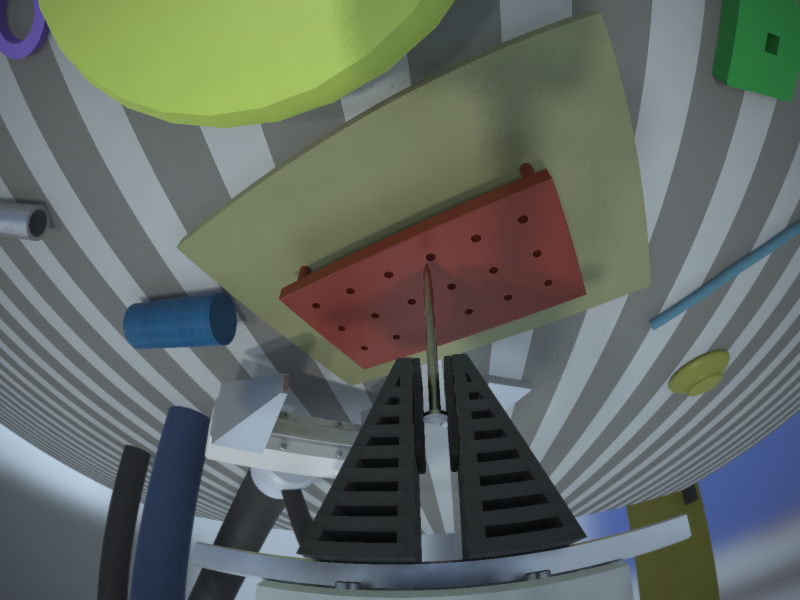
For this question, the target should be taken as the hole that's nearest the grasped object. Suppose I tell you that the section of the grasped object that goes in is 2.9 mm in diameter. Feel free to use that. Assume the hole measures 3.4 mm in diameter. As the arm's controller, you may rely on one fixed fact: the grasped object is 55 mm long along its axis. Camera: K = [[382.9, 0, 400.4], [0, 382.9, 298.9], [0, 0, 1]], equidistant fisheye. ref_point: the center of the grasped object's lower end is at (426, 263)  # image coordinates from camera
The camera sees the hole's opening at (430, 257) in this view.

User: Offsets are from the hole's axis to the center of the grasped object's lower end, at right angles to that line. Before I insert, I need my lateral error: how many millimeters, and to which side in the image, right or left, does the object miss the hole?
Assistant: 1.6 mm, left
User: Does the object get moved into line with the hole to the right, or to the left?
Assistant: right
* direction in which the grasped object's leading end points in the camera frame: [0.00, -0.75, 0.66]
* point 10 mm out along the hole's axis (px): (432, 278)
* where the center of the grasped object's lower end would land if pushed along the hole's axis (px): (426, 257)
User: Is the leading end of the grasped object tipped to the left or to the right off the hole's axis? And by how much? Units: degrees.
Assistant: 0°
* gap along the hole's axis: 3.3 mm
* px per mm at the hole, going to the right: 3.0
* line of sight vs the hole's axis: 42°
